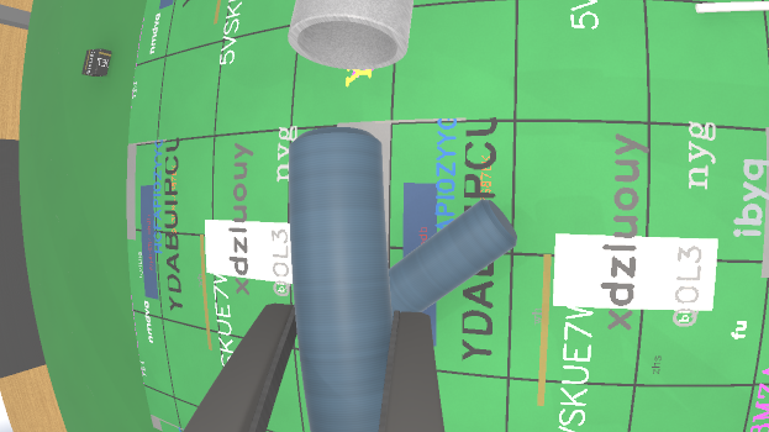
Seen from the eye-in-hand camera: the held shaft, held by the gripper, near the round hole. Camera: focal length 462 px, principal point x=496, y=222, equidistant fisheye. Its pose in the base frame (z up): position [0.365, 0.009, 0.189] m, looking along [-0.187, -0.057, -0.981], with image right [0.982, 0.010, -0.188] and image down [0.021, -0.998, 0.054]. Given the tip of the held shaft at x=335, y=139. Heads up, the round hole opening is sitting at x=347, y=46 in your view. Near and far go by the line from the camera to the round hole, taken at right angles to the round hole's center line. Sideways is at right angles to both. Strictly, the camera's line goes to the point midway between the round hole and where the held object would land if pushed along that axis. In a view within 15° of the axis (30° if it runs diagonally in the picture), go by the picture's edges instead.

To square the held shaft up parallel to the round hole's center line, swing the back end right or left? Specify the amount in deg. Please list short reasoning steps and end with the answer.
Tip at x=335, y=139
50 mm back along its center line: x=347, y=355
If it were straight, that would be at x=322, y=354
The difference has a component of 25.0 px right
At about 4.31 px/mm, that's 25.0 / 4.31 = 5.8 mm
Its back end leans asin(5.8 / 50) = 7° that way, so its tip points left
Answer: left, 7°
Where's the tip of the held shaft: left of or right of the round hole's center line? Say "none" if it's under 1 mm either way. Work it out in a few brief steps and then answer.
Tip at x=335, y=139, round hole at x=347, y=46
Gap along the axis ≈ 23.8 mm
Pushed straight in, it lands at x=348, y=48
Its miss has a component of 1.3 px right
Scale that way ≈ 3.96 px/mm
Offset = 1.3 / 3.96 = 0.3 mm
Answer: none
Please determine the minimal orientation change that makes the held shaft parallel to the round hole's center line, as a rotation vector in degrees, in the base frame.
[-1, -1, -7]
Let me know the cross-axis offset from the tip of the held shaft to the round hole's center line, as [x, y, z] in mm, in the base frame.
[0.3, 0.2, 1.1]
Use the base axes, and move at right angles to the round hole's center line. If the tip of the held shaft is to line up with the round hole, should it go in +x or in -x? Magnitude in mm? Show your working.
Move right ≈ -0.3 mm, along [0.85, -0.08, -0.52]
Move away from the camera ≈ -1.1 mm, along [-0.53, -0.13, -0.84]
x: -0.3 × 0.85 + -1.1 × -0.53 = 0.3 mm
Answer: +x, 0.3 mm
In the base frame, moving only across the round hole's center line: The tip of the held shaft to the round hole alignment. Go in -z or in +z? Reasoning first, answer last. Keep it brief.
Move right ≈ -0.3 mm, along [0.85, -0.08, -0.52]
Move away from the camera ≈ -1.1 mm, along [-0.53, -0.13, -0.84]
z: -0.3 × -0.52 + -1.1 × -0.84 = 1.1 mm
Answer: +z
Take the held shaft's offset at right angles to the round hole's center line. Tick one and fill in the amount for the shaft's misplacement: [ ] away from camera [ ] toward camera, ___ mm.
Away from camera, 1.1 mm
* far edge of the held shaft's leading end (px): x=334, y=149
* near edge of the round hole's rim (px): x=351, y=21
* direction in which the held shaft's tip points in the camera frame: [-0.08, -0.99, 0.10]
